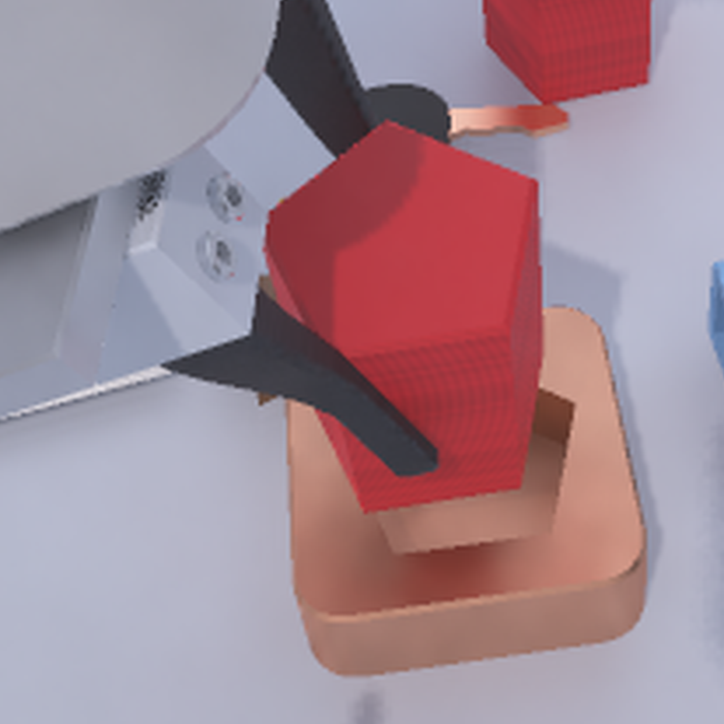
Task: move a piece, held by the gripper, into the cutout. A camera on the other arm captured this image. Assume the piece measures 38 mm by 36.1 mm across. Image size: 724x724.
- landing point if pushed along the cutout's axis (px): (436, 455)
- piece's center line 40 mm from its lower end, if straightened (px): (406, 238)
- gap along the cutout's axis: 13.5 mm
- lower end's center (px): (430, 406)
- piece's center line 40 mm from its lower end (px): (407, 269)

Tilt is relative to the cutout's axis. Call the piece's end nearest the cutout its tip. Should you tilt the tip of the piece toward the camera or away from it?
toward

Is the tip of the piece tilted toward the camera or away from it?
away

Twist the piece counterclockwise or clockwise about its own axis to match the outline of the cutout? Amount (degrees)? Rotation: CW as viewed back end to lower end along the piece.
clockwise, 1 degree
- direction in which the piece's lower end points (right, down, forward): [0.04, 0.59, 0.80]

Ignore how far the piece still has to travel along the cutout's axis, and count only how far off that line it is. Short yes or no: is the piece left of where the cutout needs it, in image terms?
Yes

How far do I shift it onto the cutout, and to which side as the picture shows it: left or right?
4.0 mm to the right
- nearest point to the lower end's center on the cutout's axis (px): (455, 403)
